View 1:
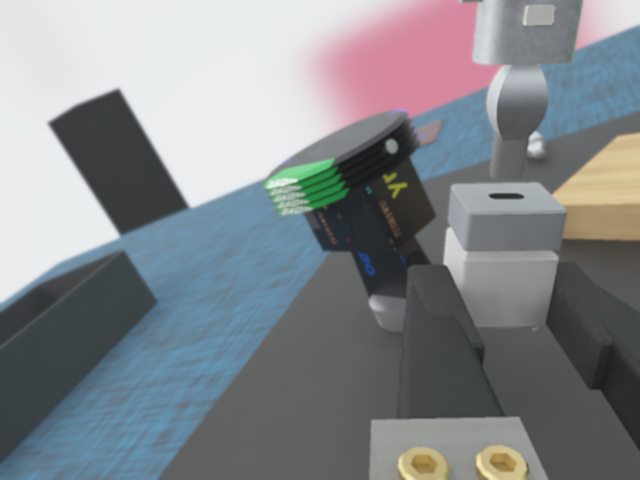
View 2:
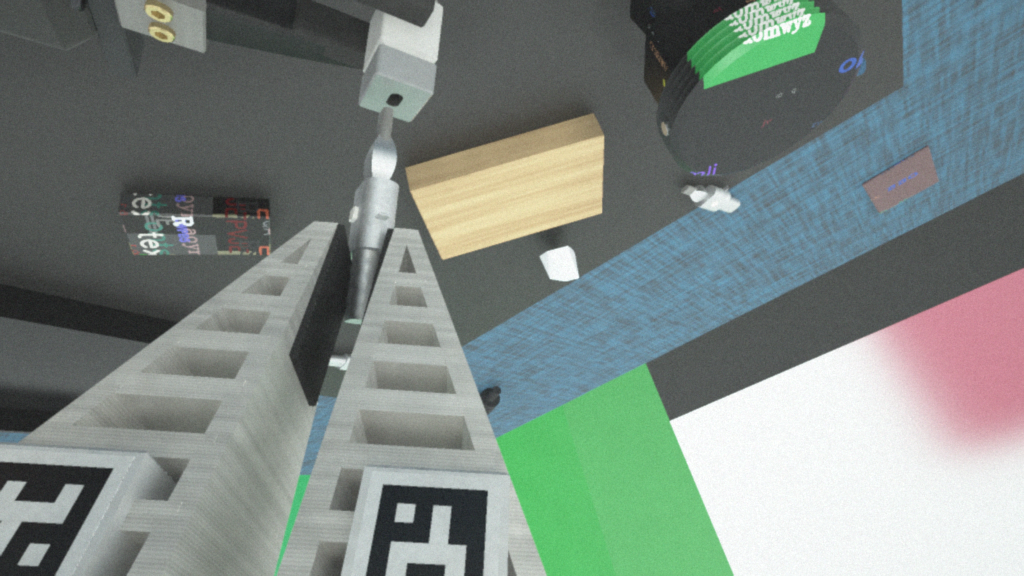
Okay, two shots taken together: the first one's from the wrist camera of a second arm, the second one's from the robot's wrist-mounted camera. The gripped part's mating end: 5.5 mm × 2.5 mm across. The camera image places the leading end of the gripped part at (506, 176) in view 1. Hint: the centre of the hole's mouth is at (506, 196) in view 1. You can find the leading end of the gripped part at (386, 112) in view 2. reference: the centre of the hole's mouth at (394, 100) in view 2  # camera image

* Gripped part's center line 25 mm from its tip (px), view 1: (528, 13)
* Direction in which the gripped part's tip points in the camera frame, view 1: [0.02, 0.90, 0.43]
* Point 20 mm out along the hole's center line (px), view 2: (383, 181)
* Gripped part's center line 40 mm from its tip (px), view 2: (364, 286)
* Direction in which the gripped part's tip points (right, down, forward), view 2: [0.07, -0.98, 0.20]
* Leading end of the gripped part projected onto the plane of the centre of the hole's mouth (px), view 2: (388, 95)
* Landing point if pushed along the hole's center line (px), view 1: (503, 200)

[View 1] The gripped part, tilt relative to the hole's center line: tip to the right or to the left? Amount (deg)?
0°

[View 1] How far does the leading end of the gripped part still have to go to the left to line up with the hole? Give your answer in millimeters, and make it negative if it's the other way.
-0.4

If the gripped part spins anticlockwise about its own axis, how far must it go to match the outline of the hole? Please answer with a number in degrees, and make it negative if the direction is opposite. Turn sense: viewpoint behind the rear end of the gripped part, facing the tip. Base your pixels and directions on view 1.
0

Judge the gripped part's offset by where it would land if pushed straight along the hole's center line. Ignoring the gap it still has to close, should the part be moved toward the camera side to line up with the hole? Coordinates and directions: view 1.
No

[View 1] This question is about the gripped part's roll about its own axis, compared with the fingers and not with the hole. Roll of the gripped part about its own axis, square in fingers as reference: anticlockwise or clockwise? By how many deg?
Clockwise, 25°
